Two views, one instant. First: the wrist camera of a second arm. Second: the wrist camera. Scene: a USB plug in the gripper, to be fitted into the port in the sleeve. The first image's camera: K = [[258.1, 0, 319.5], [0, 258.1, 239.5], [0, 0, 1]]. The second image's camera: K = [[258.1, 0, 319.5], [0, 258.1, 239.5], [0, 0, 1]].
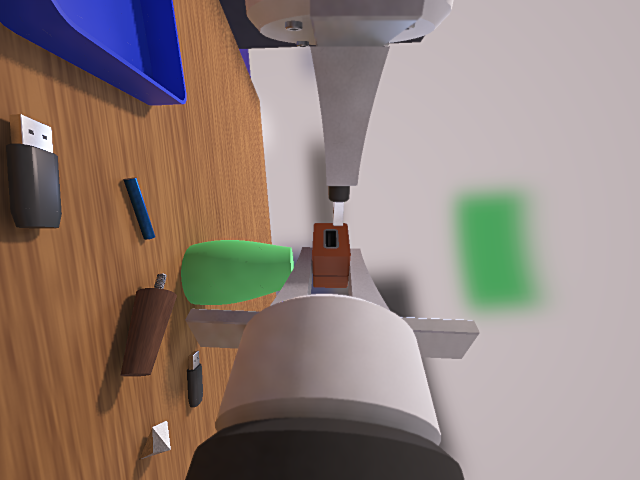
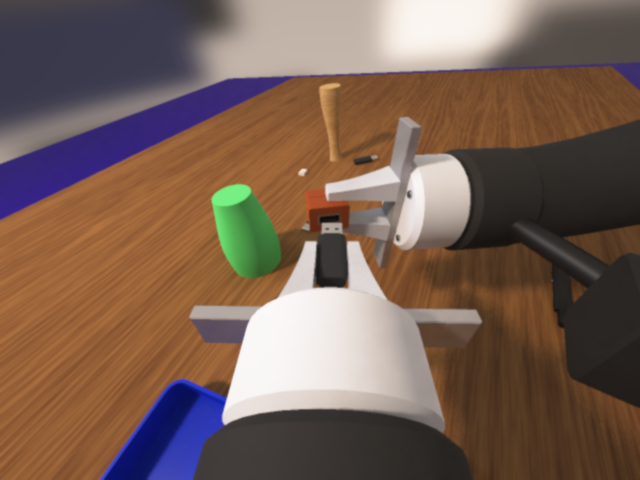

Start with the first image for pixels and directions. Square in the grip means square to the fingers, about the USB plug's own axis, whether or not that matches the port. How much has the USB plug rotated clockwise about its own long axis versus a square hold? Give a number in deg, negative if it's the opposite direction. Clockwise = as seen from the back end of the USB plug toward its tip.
0
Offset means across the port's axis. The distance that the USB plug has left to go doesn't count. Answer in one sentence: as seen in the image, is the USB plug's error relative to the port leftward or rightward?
Its error is rightward.
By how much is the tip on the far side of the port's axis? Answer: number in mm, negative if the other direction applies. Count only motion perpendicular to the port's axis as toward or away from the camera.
0.5
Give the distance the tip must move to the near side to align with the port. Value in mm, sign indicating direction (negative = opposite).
0.5
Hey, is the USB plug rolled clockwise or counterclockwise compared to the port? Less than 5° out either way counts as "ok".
ok
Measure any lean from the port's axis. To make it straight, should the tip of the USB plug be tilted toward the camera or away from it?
The tip should be tilted 10° away from the camera.
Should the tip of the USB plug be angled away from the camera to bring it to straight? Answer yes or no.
yes
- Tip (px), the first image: (337, 220)
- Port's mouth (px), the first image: (331, 238)
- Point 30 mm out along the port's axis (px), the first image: (332, 184)
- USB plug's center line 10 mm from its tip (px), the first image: (338, 200)
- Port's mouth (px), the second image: (329, 219)
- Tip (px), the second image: (332, 225)
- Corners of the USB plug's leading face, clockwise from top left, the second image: (321, 222), (342, 222), (342, 228), (322, 228)
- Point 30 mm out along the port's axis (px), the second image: (338, 250)
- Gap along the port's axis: 11.0 mm
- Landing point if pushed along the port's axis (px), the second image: (328, 215)
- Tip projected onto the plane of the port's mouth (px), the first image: (336, 238)
